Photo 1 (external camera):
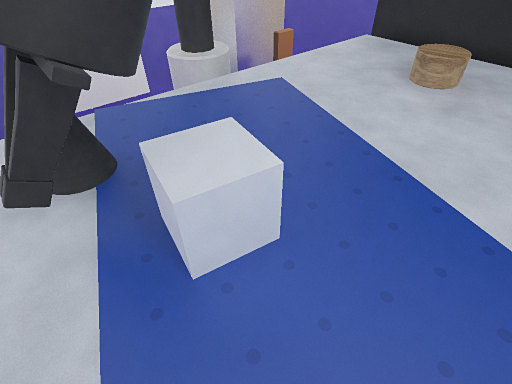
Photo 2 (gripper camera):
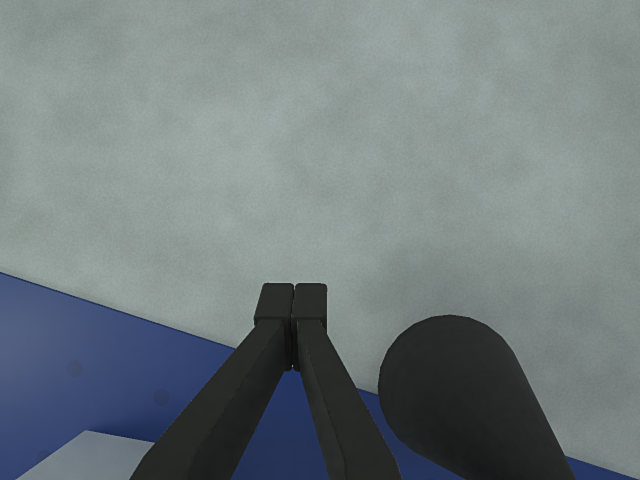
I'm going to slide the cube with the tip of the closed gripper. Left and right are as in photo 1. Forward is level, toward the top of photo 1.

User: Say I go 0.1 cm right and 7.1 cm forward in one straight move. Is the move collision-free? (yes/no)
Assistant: no
